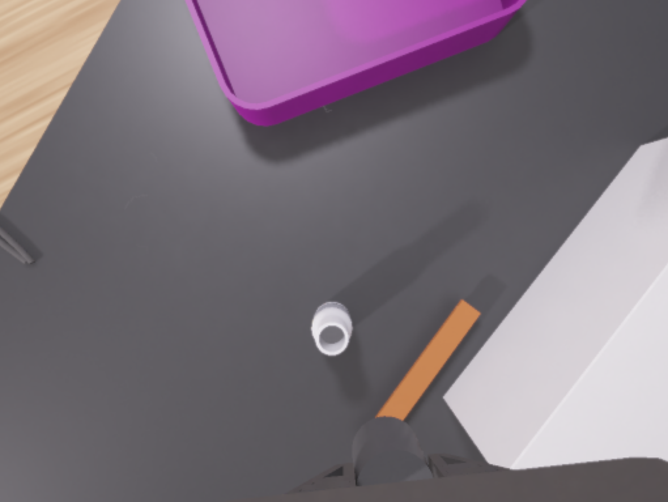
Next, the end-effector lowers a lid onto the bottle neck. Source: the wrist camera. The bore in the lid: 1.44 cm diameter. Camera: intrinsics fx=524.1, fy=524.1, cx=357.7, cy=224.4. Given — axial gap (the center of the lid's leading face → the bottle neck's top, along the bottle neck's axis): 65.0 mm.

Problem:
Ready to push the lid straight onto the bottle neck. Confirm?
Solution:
No. Move the lid 1.45 cm to the left and 1.76 cm toward the top of the picture. Then guide it straight on.
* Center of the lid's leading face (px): [385, 449]
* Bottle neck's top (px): [332, 338]
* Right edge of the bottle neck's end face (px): [348, 338]
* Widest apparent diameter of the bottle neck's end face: 33 px
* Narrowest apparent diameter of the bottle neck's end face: 32 px
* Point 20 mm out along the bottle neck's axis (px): [332, 349]
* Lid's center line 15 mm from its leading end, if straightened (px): [391, 473]
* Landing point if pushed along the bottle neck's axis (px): [368, 382]
